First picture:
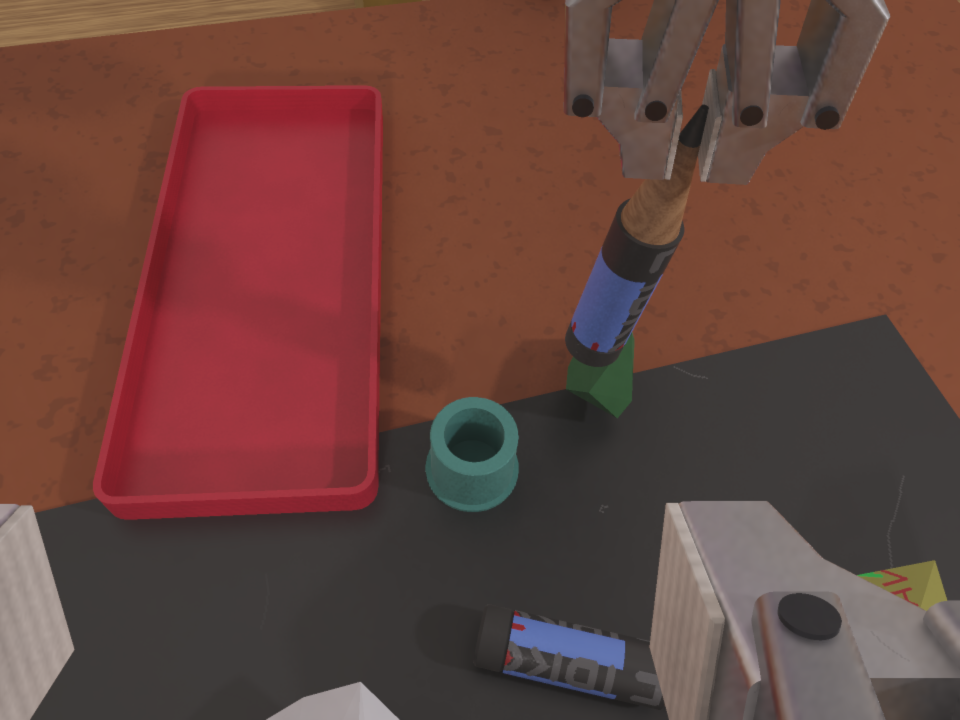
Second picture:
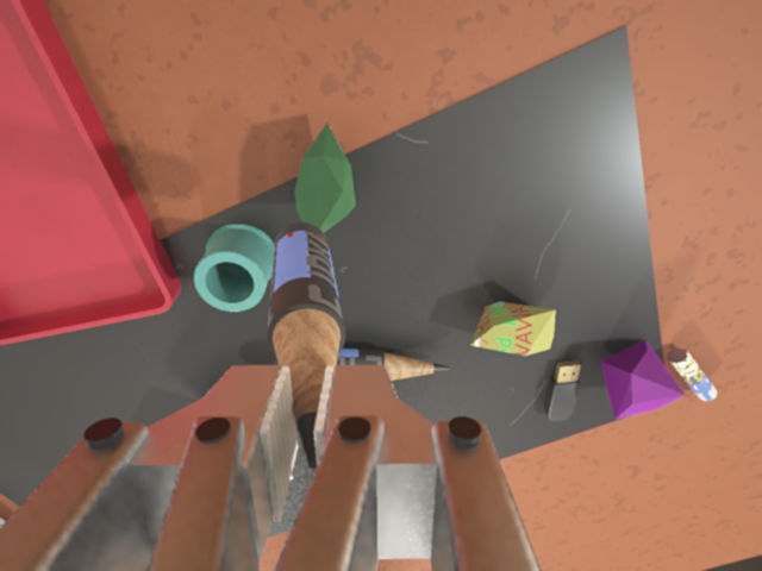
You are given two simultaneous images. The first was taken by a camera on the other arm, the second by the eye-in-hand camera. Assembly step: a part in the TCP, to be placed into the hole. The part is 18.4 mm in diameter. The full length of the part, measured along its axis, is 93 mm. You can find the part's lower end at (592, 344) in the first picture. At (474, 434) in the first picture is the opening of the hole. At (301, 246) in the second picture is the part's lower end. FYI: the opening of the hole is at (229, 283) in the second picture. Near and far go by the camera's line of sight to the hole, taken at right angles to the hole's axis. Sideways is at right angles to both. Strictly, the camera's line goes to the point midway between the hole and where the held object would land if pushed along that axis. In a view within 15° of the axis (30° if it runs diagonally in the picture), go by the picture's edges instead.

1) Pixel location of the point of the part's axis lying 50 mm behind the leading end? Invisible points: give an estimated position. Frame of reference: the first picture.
(642, 239)
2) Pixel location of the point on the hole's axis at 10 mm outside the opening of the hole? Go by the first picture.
(475, 420)
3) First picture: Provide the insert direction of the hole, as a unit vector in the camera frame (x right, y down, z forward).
[-0.04, 0.54, 0.84]
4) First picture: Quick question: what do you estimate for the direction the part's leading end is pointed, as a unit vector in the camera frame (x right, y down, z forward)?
[-0.15, 0.55, 0.82]
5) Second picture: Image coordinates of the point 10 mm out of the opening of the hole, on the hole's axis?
(224, 295)
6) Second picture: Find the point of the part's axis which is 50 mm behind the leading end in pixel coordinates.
(306, 322)
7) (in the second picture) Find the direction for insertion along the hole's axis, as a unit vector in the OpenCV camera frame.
[-0.07, -0.49, 0.87]
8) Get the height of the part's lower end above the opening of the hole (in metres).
0.022 m
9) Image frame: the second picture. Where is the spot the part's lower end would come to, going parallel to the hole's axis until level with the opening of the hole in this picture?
(306, 222)
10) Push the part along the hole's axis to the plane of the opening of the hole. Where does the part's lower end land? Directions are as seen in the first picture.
(581, 380)
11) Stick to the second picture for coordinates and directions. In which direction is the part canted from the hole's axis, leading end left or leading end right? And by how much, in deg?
Left, 5°
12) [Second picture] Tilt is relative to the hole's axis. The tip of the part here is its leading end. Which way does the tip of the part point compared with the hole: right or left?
Left
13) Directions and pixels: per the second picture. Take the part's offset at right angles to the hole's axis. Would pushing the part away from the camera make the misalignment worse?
No
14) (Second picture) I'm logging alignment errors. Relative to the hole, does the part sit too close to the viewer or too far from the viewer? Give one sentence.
It sits too close to the viewer.
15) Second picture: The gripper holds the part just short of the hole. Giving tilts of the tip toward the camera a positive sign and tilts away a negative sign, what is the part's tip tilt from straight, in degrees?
-4°
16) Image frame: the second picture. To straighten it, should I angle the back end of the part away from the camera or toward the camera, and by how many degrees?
Away from the camera, 4 degrees
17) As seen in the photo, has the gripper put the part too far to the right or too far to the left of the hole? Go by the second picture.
It has put it too far to the right.
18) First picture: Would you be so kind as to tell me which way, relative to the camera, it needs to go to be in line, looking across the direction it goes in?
Toward the camera
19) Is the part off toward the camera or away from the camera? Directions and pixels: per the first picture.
away from the camera
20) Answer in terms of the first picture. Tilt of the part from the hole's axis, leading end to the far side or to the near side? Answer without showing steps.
Near side
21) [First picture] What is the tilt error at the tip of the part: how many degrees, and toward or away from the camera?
2° toward the camera
